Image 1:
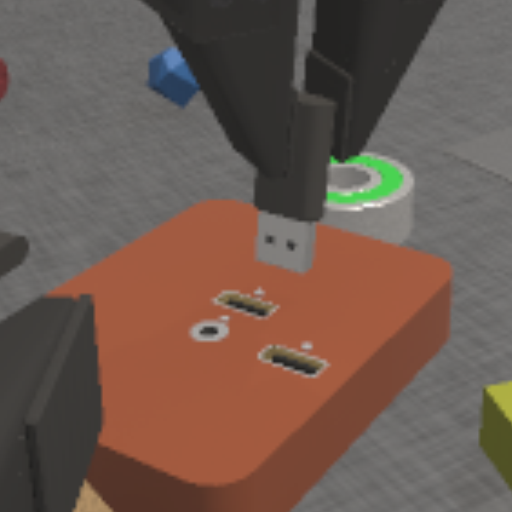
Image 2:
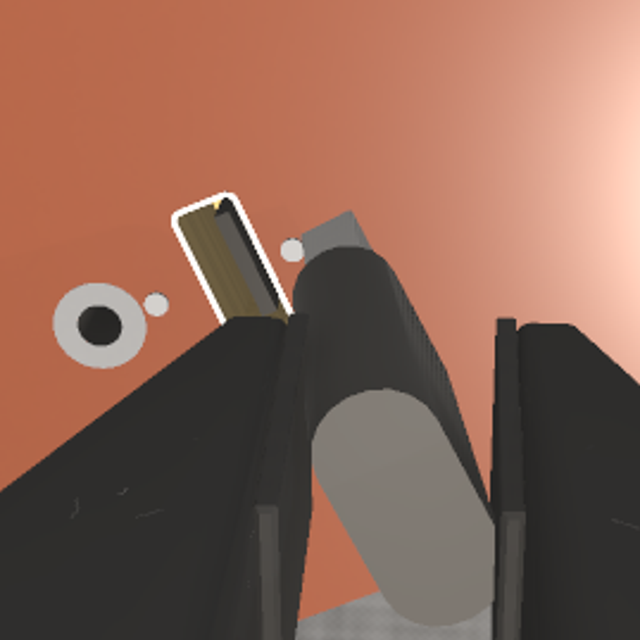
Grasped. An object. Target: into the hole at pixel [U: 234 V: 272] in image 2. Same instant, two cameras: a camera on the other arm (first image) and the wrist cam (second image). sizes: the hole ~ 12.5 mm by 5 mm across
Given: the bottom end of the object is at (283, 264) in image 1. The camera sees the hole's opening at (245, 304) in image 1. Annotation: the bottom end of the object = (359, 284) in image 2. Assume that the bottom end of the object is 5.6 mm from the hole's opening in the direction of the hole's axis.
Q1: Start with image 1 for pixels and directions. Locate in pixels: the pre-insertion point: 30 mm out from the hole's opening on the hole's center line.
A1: (241, 174)

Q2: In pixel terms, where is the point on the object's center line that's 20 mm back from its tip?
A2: (291, 176)

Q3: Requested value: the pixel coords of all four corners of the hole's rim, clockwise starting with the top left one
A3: (213, 301), (228, 291), (276, 307), (263, 317)

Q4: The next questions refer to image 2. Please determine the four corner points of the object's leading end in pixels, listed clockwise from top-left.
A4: (299, 233), (350, 207), (417, 333), (367, 358)

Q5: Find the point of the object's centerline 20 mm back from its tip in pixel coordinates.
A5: (382, 388)

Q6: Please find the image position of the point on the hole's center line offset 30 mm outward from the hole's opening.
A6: (175, 448)

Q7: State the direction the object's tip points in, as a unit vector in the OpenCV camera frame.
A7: [-0.13, -0.25, 0.96]

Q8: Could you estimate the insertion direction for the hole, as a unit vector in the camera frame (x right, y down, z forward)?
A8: [0.01, -0.29, 0.96]

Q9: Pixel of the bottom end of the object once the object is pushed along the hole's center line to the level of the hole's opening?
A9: (363, 257)

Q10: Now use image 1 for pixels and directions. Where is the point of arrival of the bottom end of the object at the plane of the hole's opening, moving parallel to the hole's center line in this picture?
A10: (283, 286)

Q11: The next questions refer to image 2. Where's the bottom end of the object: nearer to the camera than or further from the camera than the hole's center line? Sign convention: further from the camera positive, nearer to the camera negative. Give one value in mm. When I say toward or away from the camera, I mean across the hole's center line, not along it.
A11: -3.9

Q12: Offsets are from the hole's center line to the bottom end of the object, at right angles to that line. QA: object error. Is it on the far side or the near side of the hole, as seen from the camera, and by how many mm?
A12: Near side, 3.9 mm

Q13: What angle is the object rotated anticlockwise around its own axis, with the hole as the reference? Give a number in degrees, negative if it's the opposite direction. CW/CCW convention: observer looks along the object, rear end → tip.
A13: +2.6

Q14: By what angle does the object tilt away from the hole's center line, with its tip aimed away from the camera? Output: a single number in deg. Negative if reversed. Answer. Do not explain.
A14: +4.1

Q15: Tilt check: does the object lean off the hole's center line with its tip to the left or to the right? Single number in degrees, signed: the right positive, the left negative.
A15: -7.2

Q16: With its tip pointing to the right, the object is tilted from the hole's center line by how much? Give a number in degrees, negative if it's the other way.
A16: -7.2

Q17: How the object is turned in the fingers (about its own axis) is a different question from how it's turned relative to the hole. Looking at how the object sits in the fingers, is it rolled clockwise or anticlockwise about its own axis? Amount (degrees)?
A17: 26.9 degrees anticlockwise
